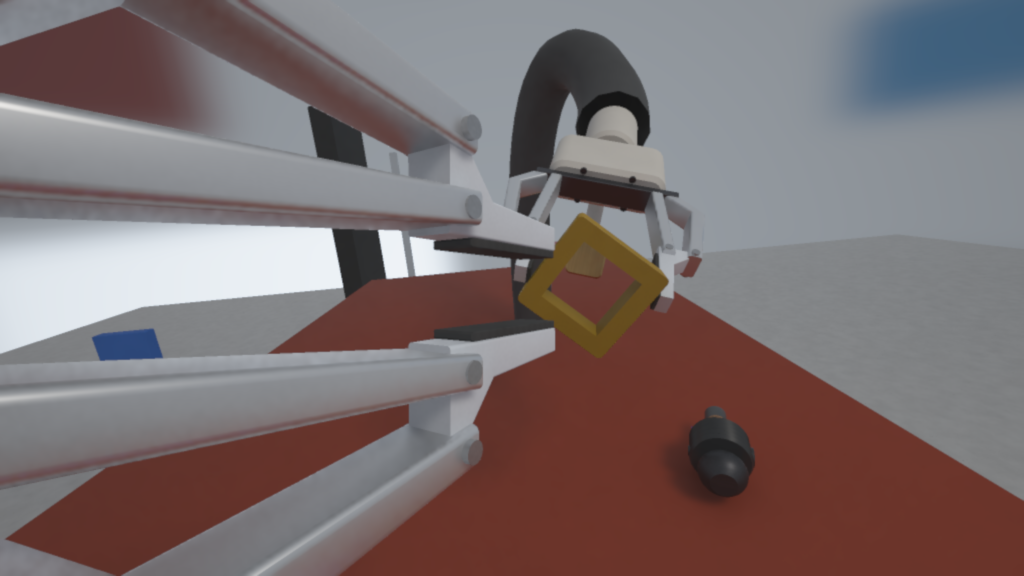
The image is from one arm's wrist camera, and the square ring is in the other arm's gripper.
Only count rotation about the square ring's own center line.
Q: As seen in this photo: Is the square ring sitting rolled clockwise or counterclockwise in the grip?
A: clockwise

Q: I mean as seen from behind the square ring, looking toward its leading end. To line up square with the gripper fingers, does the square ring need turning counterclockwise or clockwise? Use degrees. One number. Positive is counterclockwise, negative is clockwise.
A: -25

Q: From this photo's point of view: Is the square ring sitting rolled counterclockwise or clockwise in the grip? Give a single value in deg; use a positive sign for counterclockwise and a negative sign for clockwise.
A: -25
